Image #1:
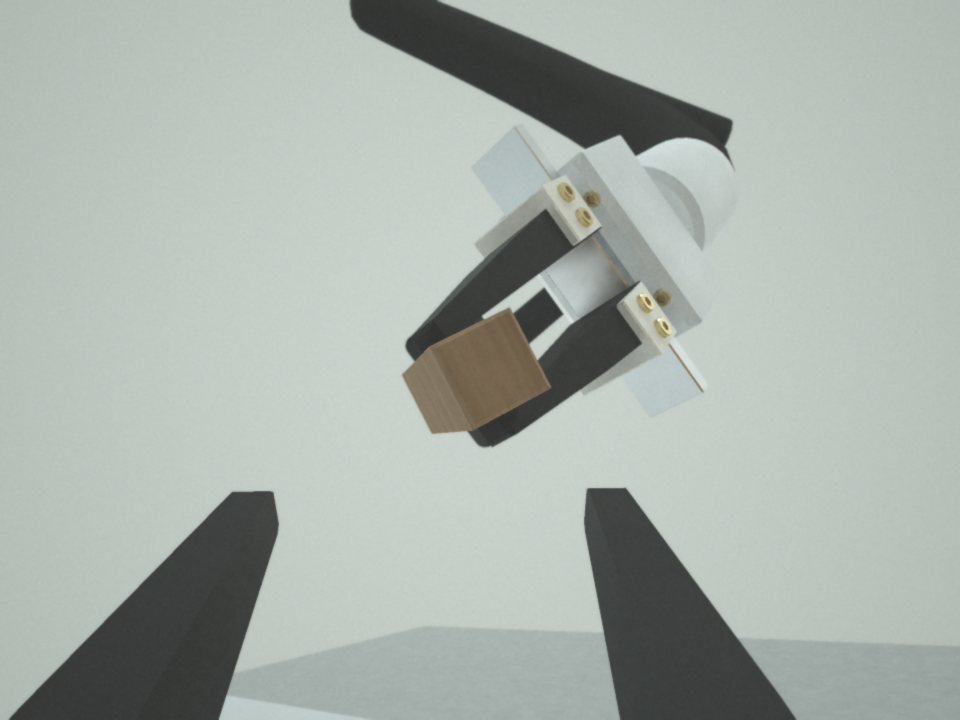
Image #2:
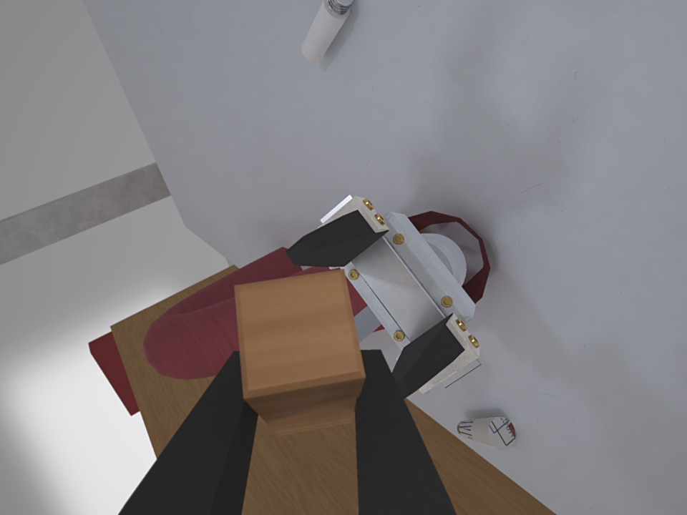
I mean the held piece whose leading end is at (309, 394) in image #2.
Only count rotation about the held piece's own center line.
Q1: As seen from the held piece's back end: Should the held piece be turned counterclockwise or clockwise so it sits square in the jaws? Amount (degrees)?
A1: Clockwise, 10 degrees
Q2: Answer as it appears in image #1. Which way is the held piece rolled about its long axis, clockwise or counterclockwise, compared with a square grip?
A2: Clockwise
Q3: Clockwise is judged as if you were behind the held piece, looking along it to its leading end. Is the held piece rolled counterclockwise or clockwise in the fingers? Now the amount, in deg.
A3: Counterclockwise, 10 degrees
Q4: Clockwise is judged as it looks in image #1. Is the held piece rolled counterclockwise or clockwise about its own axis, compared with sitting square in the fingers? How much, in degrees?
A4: Clockwise, 10 degrees
